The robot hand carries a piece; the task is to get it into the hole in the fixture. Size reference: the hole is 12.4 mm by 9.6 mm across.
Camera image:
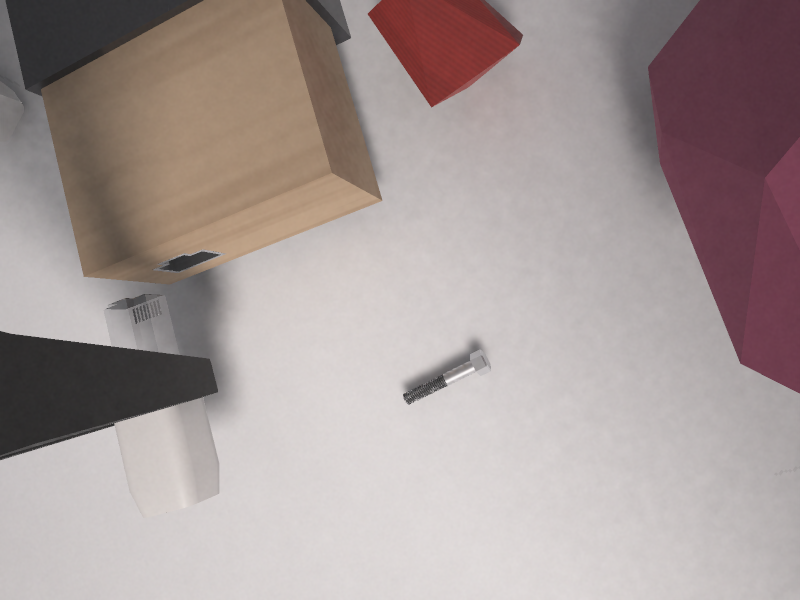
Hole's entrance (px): (189, 261)
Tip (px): (134, 301)
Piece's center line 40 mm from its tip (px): (175, 478)
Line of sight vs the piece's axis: 77 degrees
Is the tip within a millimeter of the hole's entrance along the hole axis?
No
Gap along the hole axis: 6.6 mm
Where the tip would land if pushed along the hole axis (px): (127, 274)
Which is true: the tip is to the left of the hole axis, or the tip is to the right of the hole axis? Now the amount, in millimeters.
Left, 13.6 mm
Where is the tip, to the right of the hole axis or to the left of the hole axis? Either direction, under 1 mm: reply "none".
Left
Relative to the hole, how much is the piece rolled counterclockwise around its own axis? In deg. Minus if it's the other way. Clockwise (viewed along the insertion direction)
0
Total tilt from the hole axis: 0 degrees
